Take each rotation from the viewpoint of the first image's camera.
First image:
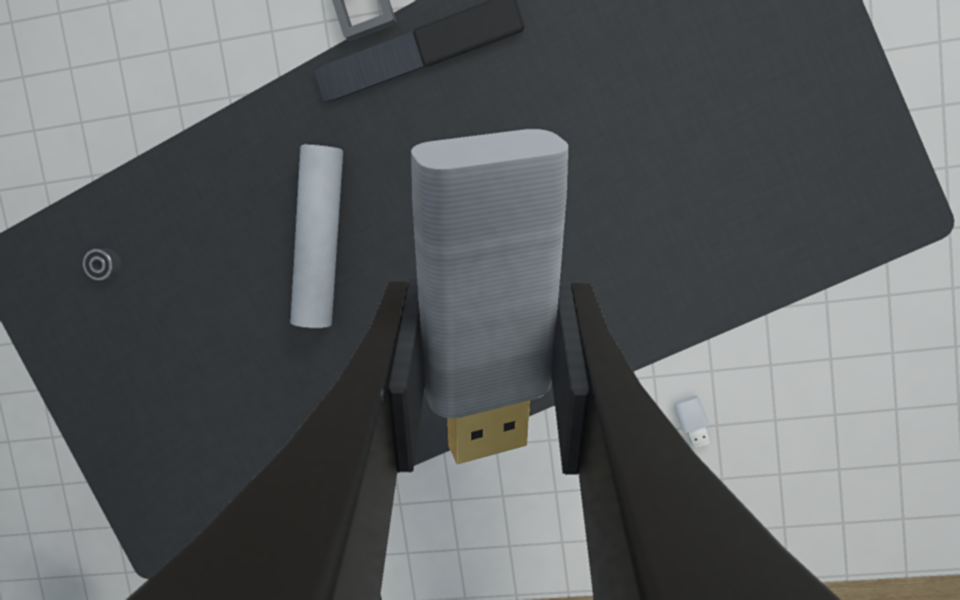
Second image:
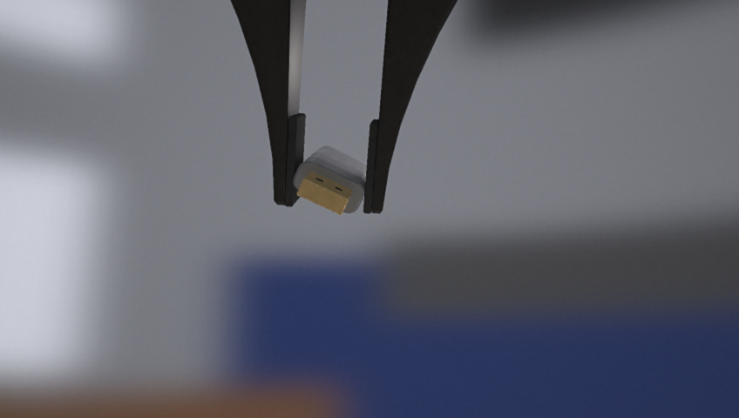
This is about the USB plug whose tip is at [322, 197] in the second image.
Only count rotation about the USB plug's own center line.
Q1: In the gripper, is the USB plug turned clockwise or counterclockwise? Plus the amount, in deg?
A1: 20° counterclockwise
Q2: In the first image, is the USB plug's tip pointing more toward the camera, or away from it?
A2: Away
